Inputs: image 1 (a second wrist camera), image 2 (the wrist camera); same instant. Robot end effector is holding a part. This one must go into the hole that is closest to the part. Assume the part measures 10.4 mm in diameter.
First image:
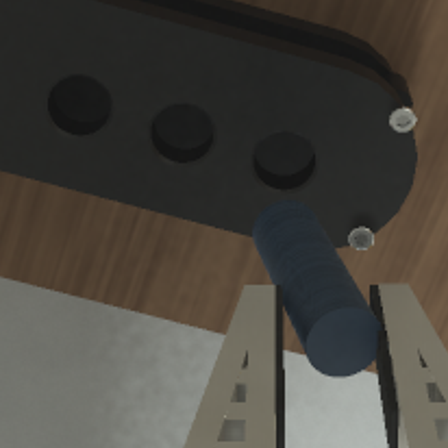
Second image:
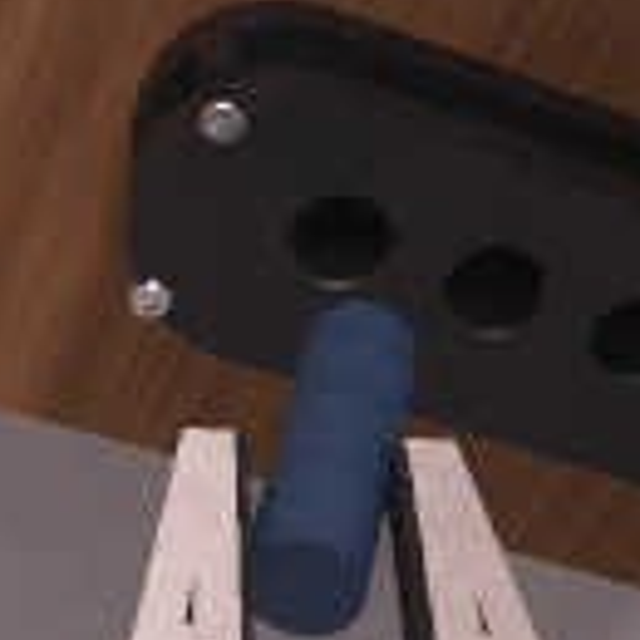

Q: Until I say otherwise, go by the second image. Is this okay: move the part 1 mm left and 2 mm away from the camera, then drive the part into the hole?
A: Not yet. Tilt the part's back end 12° right and 3° away from the camera, pivoting on its tip. Then make that move, and push it straight in.
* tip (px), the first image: [285, 230]
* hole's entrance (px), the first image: [284, 162]
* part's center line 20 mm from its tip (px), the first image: [317, 291]
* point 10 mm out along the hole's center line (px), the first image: [284, 185]
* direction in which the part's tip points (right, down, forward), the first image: [-0.19, -0.36, 0.91]
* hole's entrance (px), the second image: [341, 242]
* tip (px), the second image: [361, 347]
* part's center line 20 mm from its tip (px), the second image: [329, 479]
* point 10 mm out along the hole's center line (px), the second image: [349, 296]
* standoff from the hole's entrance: 22 mm
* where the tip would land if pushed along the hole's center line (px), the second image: [344, 222]
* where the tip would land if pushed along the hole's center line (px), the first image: [284, 175]
